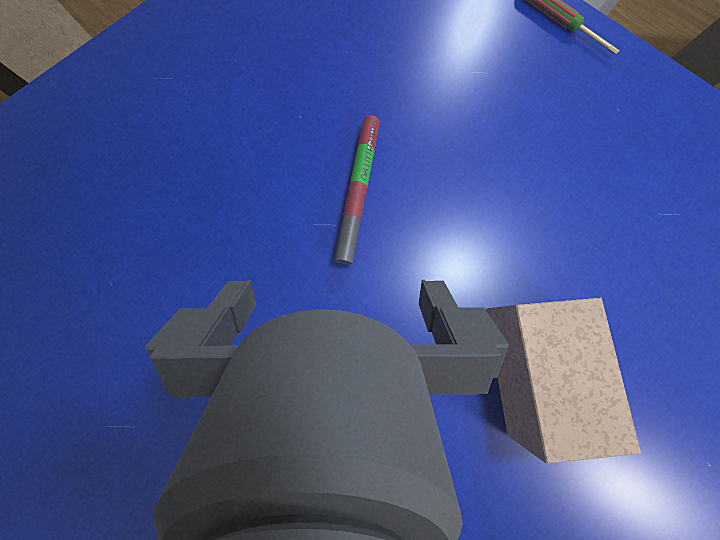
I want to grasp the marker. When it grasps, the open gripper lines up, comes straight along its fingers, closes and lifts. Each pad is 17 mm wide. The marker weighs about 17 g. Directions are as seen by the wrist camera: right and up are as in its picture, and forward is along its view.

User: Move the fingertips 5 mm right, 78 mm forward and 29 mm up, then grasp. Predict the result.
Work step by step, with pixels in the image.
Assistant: Open fingertips: (295, 250) and (405, 250)
Their height above the table: 13 mm
Way in: clear.
The fingers overlap it by 8 mm from their tips.
Width at the pads: 15 mm
Once gripped, the pads press on it about 10° from head-on.
Weight: about 17 g
Center of mass: (358, 188)
The pads can hold that.
Answer: It's held firmly, and lifts cleanly.

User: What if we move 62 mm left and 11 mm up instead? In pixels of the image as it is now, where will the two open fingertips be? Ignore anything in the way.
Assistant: (142, 271) and (309, 271)

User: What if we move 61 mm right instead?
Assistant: (362, 292) and (527, 291)

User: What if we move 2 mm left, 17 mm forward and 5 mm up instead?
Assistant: (261, 281) and (411, 281)

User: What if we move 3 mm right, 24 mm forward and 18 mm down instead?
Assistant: (272, 317) and (416, 316)

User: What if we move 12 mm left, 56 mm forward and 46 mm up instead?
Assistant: (266, 225) and (388, 226)

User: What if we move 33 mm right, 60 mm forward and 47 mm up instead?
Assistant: (325, 225) and (444, 225)

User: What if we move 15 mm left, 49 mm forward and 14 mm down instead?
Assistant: (259, 306) and (385, 305)

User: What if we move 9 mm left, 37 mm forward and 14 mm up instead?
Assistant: (261, 267) and (394, 267)
